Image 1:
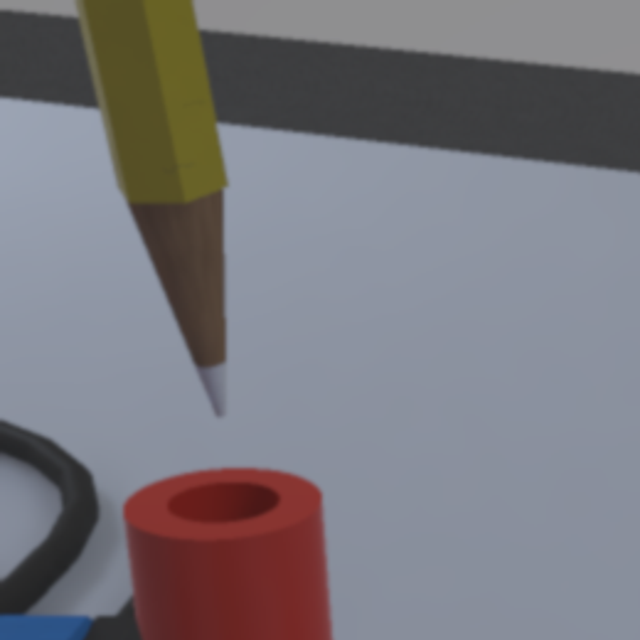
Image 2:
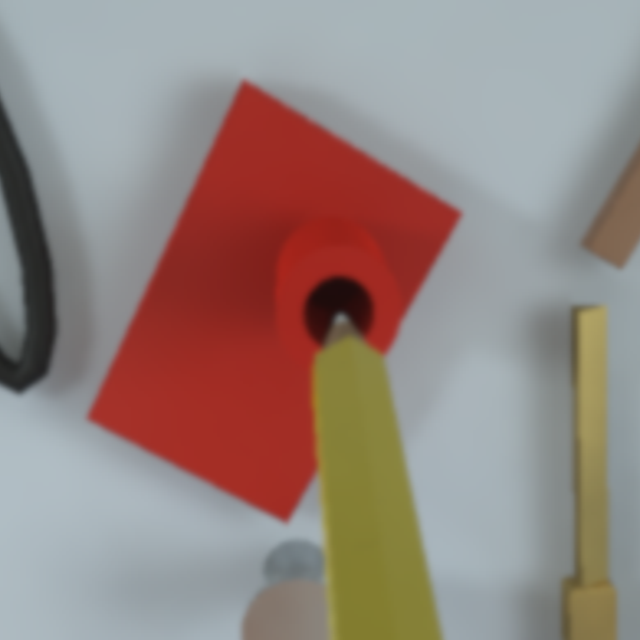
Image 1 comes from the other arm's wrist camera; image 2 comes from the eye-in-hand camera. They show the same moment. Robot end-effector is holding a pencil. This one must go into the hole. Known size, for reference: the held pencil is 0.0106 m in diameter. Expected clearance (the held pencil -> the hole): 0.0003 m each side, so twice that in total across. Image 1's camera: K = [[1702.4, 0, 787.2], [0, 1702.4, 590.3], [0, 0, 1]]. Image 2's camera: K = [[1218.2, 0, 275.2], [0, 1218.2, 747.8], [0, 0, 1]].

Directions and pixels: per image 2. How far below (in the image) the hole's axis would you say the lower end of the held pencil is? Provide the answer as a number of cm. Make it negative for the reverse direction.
-0.09
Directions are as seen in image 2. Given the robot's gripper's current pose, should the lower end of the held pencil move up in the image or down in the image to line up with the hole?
down
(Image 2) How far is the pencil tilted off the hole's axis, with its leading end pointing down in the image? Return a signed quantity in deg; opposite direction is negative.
-7.7
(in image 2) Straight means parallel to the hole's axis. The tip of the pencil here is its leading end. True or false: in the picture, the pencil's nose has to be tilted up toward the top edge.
False
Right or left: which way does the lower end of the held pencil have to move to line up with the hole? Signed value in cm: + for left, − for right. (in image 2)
-0.01
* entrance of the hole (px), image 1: (224, 501)
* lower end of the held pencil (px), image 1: (221, 415)
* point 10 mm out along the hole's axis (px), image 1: (214, 410)
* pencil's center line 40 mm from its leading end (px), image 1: (135, 9)
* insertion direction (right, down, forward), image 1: [-0.05, 0.90, 0.42]
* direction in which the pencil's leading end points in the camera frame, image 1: [0.02, 0.85, 0.53]
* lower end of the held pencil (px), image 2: (340, 318)
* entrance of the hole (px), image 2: (338, 313)
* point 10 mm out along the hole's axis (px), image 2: (341, 325)
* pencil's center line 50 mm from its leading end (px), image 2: (359, 455)
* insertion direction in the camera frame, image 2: [0.01, -0.49, 0.87]
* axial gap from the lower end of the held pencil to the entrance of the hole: 0.92 cm
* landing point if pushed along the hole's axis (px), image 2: (338, 308)
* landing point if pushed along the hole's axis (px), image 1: (229, 499)
